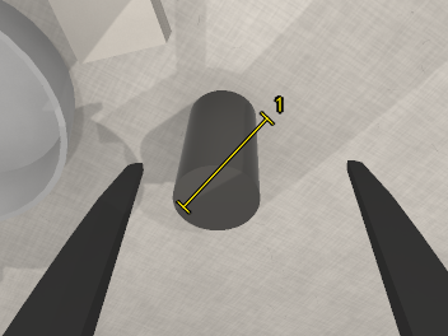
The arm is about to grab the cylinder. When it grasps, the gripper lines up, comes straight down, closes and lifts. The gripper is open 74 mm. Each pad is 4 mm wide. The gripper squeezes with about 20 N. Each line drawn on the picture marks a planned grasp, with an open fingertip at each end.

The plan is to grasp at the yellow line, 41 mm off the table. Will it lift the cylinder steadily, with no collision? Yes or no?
Yes
